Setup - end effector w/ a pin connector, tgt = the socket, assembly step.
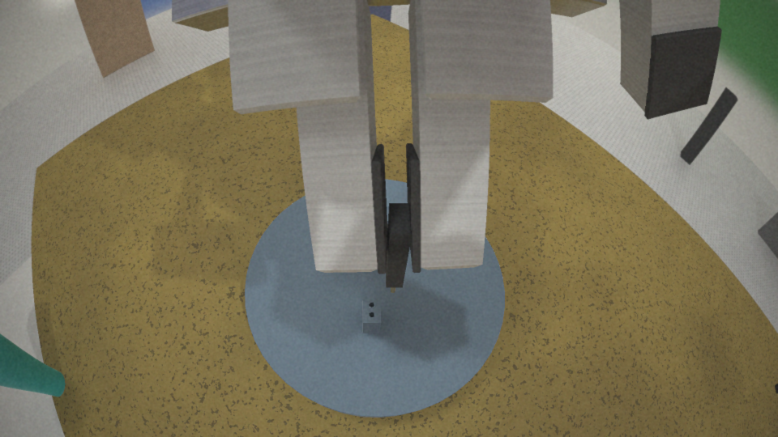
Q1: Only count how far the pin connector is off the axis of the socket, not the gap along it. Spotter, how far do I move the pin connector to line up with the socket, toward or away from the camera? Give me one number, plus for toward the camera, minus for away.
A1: +3.7 mm

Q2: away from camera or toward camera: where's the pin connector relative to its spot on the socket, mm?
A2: away from camera, 3.7 mm

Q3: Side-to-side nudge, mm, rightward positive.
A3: -5.2 mm

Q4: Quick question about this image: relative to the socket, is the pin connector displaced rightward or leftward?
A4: It's displaced rightward.

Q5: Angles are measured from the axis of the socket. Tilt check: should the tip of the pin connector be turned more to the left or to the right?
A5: left

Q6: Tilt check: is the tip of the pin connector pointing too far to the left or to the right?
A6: right

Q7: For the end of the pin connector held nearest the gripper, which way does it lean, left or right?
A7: left
